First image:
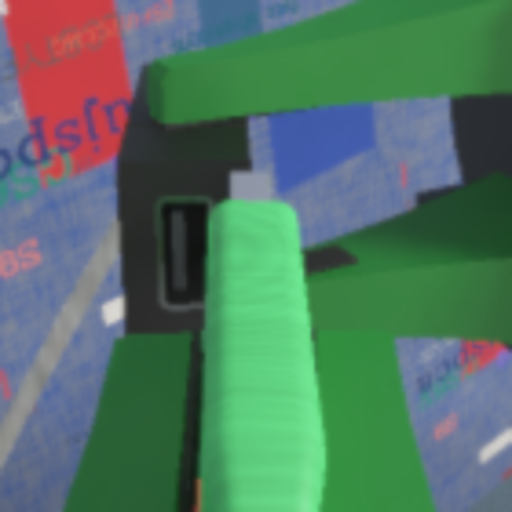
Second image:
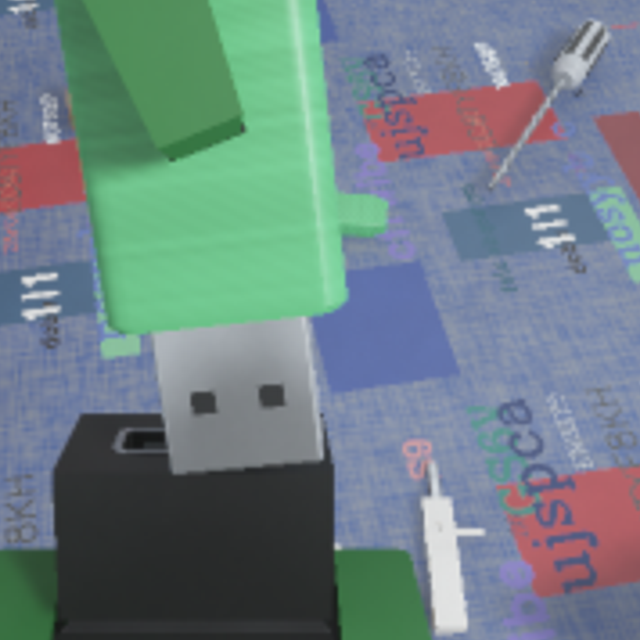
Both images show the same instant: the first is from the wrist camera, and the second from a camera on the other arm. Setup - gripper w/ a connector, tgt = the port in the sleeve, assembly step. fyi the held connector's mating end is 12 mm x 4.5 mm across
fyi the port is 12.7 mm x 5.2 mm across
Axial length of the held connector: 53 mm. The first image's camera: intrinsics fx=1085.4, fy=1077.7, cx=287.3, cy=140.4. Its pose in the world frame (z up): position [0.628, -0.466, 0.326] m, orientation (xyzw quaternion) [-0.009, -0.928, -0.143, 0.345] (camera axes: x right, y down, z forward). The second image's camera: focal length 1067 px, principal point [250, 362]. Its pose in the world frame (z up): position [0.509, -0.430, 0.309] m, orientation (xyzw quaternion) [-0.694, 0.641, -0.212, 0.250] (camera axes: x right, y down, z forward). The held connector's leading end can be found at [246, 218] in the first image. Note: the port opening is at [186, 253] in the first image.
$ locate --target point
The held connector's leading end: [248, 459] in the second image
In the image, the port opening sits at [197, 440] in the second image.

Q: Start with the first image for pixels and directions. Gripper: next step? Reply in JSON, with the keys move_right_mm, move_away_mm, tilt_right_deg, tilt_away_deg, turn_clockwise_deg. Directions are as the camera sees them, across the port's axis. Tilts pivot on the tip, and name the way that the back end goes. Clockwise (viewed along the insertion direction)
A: {"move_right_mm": -6.8, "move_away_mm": 4.6, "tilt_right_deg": 0, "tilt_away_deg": -7, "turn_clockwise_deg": -4}

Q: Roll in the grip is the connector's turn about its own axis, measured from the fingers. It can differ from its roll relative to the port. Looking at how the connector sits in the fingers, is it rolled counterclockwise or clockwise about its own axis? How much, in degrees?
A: Clockwise, 6 degrees
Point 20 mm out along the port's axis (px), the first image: [180, 337]
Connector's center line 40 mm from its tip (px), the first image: [256, 466]
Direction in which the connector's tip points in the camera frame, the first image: [-0.05, -0.42, 0.90]
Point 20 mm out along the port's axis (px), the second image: [194, 208]
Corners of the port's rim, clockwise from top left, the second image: [127, 430], [271, 430], [272, 451], [120, 451]
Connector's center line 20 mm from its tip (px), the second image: [215, 209]
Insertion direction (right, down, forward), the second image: [0.00, 0.96, 0.26]
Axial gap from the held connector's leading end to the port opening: 0.001 m
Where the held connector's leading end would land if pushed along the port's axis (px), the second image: [248, 469]
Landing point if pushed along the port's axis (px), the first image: [246, 216]
